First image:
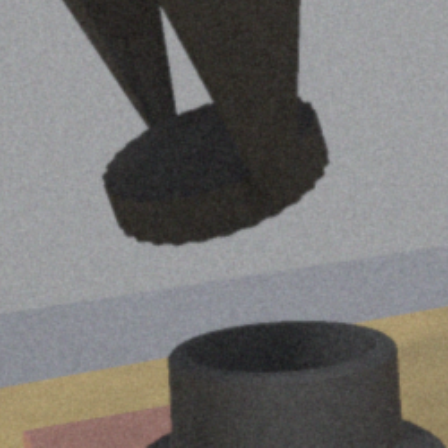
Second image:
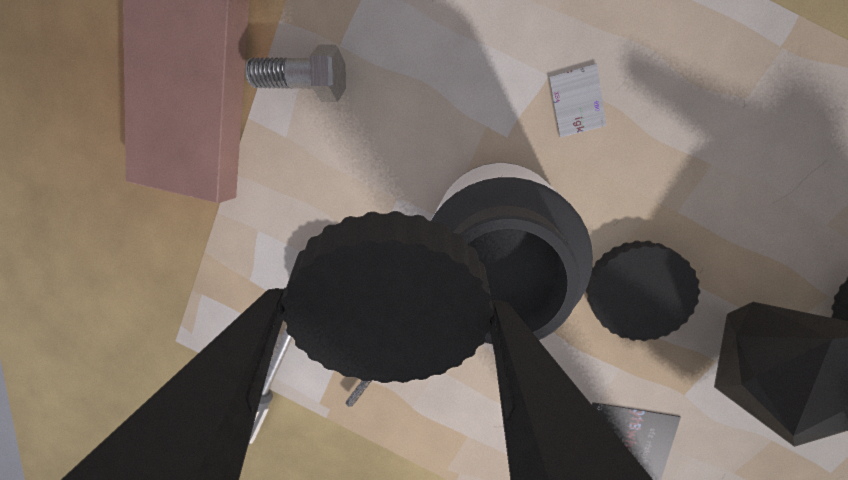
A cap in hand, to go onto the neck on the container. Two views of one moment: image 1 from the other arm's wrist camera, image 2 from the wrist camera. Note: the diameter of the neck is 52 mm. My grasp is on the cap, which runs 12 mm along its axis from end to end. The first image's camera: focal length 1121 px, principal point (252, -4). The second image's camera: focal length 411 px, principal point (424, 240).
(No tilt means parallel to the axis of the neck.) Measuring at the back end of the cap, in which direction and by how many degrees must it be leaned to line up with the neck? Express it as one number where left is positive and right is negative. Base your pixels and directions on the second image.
+11°
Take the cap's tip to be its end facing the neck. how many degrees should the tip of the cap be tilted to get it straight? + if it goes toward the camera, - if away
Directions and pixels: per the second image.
-21°
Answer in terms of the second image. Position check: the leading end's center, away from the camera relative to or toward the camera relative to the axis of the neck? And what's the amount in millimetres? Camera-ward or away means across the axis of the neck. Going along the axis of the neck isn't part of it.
toward, 4.2 mm
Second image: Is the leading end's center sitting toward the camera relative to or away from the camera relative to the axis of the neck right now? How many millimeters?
toward, 4.2 mm
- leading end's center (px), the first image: (222, 184)
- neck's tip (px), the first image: (281, 346)
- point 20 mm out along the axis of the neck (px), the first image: (276, 257)
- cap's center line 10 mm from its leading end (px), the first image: (211, 150)
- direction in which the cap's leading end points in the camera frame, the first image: [0.29, 0.92, 0.27]
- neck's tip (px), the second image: (507, 284)
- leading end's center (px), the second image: (390, 291)
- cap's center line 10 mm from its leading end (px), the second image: (389, 316)
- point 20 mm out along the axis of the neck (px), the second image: (511, 307)
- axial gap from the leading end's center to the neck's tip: 33.4 mm
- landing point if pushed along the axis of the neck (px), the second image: (409, 256)
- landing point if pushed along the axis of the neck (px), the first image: (230, 314)
